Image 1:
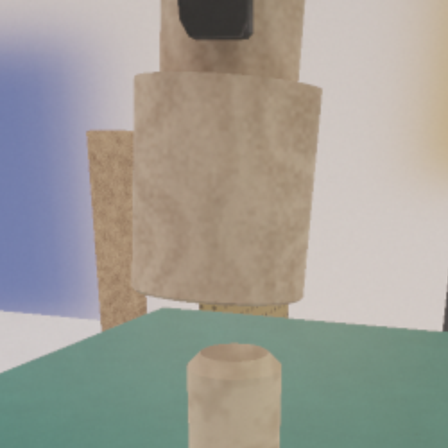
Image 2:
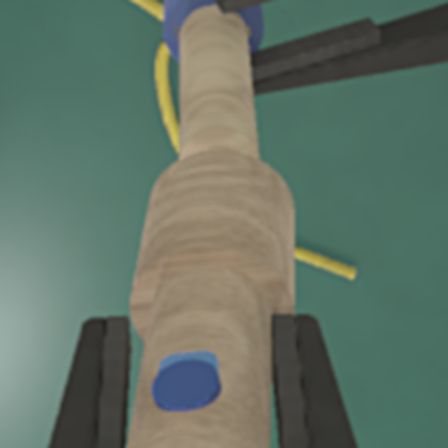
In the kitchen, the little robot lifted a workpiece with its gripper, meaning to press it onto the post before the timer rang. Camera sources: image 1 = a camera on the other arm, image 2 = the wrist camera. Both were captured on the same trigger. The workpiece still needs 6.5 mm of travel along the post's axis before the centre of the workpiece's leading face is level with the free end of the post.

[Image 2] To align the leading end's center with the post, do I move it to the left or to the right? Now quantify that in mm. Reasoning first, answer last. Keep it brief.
Leading end at [221, 210], post at [219, 169]
Gap along the axis ≈ 6.5 mm
Pushed straight on, it lands at [220, 180]
Its miss has a component of 0.1 px to the right
Scale that way ≈ 7.41 px/mm
Offset = 0.1 / 7.41 = 0.0 mm
So: 0.0 mm

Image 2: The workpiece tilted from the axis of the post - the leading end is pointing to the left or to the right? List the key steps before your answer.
Leading end at [221, 210]
30 mm back along its center line: [205, 374]
If it were straight, that would be at [229, 384]
The difference has a component of 22.8 px to the left
At about 9.37 px/mm, that's 22.8 / 9.37 = 2.4 mm
Its back end leans asin(2.4 / 30) = 5° that way, so its leading end points to the right
So: right

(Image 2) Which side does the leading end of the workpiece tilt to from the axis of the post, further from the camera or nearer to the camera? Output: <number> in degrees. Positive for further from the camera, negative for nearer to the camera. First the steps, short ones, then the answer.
If it were straight, the workpiece would be seen about 39° from end-on
It's seen about 36° from end-on
Its back end leans 39 - 36 = 3° nearer to the camera, so its leading end points further from the camera
So: 3

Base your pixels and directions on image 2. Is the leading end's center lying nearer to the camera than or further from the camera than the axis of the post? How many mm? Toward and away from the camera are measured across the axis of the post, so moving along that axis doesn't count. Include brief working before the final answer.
Image 2: leading end at [221, 210], post at [219, 169]
Image 1: leading end at [217, 293], post at [234, 352]
Let g be the gap along the axis, d the offset away from image 2's camera, and s the offset to the right in image 2
s ≈ 0.0 mm
In image 2 it looks 5.3 mm out along the axis: 0.59 g + 0.81 d = 5.3
In image 1 it looks 6.3 mm out along the axis: 0.97 g + 0.04 d - 0.26 s = 6.3
Solving: g = 6.4 mm, d = 1.9 mm
So: further, 1.9 mm

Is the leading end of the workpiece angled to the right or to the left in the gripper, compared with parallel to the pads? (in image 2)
right
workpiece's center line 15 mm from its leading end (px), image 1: [225, 141]
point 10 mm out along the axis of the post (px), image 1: [234, 260]
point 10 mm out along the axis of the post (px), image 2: [221, 216]
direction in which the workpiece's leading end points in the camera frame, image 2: [0.08, -0.60, 0.79]
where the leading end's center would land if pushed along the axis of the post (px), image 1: [218, 351]
